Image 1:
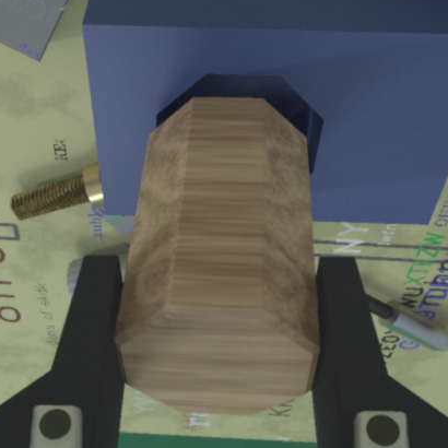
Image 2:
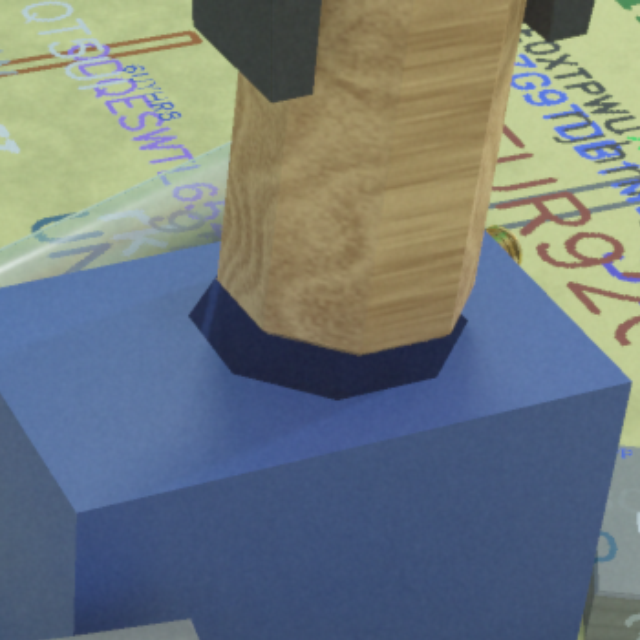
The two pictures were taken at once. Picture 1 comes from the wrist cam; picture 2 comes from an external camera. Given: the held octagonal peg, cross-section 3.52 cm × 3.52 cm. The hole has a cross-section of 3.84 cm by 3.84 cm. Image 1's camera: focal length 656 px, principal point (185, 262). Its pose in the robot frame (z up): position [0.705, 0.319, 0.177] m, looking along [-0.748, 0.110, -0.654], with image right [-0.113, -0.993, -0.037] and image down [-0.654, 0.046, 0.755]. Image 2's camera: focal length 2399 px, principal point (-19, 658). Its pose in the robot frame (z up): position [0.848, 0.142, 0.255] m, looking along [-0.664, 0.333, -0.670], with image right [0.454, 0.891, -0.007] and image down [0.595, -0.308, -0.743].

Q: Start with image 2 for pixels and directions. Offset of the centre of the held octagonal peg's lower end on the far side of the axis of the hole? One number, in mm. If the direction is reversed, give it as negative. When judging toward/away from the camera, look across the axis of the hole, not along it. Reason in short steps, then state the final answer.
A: Image 2: tip at (344, 289), hole at (327, 318)
Image 1: tip at (227, 157), hole at (237, 144)
Let g be the gap along the axis, d the offset away from image 2's camera, and s the offset to the right in image 2
s ≈ 2.0 mm
In image 2 it looks 4.4 mm out along the axis: 0.83 g + 0.55 d = 4.4
In image 1 it looks -2.5 mm across the axis (right is positive): -0.57 d - 0.82 s = -2.5
Solving: g = 4.3 mm, d = 1.5 mm
So: +1.5

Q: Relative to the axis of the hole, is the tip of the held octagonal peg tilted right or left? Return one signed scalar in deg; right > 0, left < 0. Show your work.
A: Tip at (344, 289)
30 mm back along its center line: (371, 104)
If it were straight, that would be at (365, 107)
The difference has a component of 5.7 px right
At about 7.22 px/mm, that's 5.7 / 7.22 = 0.8 mm
Its back end leans asin(0.8 / 30) = 2° that way, so its tip points left
So: -2

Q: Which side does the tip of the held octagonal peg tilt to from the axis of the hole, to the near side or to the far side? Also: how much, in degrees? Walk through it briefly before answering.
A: If it were straight, the held octagonal peg would be seen about 57° from end-on
It's seen about 59° from end-on
Its back end leans 59 - 57 = 2° to the far side, so its tip points to the near side
So: Near side, 2 degrees

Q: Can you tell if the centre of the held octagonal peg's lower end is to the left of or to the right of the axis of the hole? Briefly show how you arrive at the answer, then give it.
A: Tip at (344, 289), hole at (327, 318)
Gap along the axis ≈ 4.4 mm
Pushed straight in, it lands at (341, 314)
Its miss has a component of 13.6 px right
Scale that way ≈ 6.76 px/mm
Offset = 13.6 / 6.76 = 2.0 mm
So: Right
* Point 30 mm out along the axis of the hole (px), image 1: (239, 237)
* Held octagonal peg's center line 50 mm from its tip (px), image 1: (217, 335)
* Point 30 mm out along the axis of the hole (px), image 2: (347, 139)
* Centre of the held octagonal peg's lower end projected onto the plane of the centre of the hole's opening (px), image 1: (227, 145)

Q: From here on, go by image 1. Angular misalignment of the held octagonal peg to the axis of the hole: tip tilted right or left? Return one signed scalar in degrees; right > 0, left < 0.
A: +2
